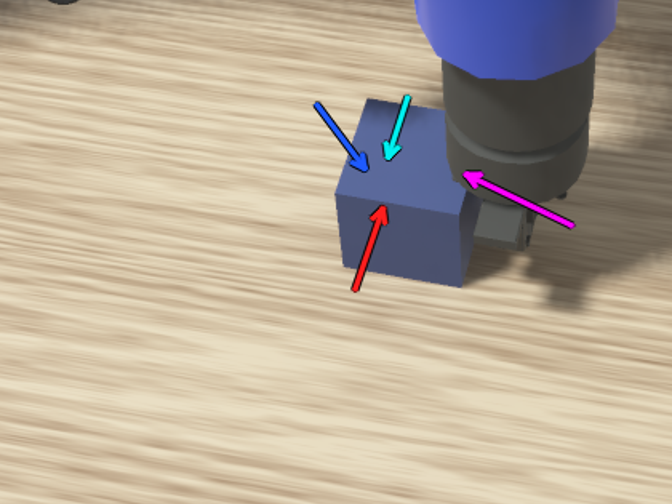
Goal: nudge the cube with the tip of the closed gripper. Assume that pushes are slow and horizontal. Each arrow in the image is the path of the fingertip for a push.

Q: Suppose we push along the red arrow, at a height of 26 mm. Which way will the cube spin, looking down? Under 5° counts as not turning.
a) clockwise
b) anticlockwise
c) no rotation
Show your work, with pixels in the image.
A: The push goes from (355, 289) to (382, 208).
In the image, it goes mostly up.
The center of mass is at (414, 193).
The push's line passes left of the center of mass.
Pushing up, left of the center of mass, turns it clockwise.
Answer: a
